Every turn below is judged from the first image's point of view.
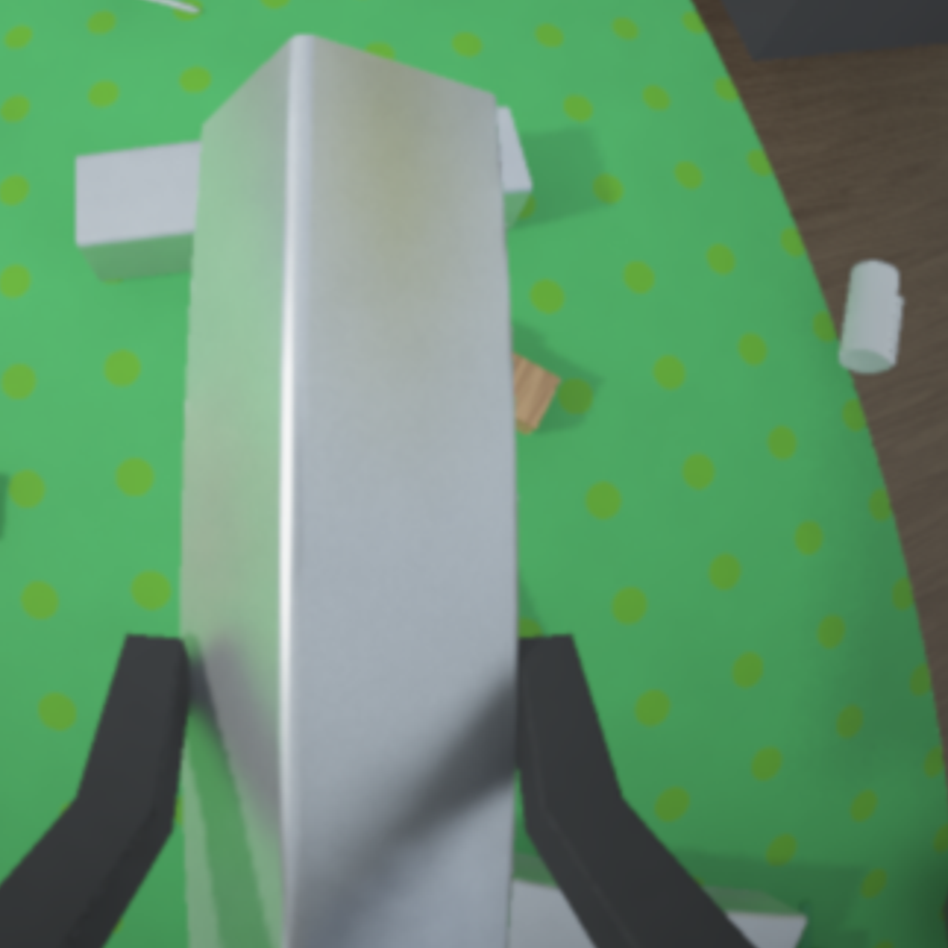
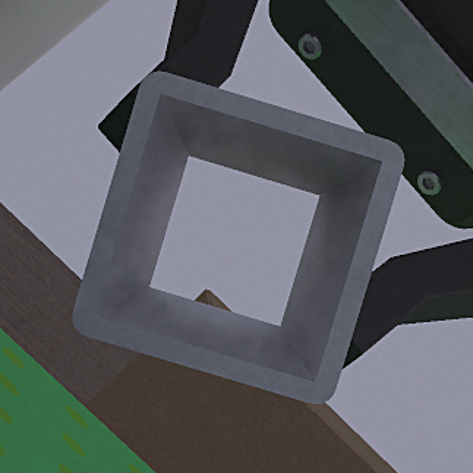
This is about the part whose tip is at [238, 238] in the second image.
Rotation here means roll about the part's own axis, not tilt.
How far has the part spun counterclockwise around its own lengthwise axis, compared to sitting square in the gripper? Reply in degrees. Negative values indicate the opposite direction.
-31.7

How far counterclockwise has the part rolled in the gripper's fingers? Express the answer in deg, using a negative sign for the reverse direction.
-31.7

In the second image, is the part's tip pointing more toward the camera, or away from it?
Toward
